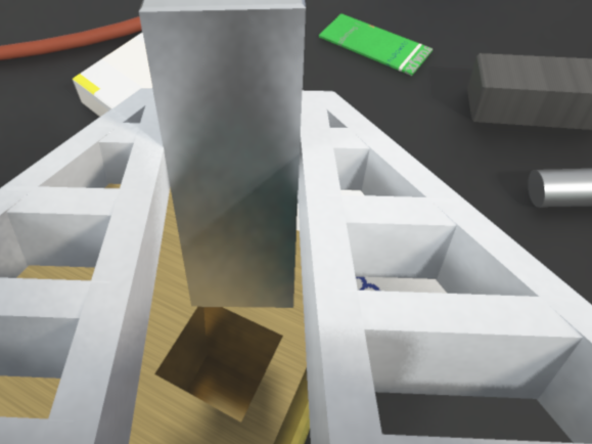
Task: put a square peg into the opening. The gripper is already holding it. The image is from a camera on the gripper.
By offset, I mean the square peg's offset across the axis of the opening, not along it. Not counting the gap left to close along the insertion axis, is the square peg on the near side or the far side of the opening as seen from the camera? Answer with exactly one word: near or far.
far
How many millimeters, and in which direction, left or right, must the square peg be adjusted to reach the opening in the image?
4.1 mm, left
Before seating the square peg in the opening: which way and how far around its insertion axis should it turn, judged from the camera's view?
clockwise 25.2°
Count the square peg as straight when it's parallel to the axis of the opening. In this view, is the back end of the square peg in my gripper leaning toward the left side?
Yes
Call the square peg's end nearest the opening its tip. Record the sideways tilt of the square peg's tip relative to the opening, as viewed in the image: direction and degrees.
Right, 2.5°
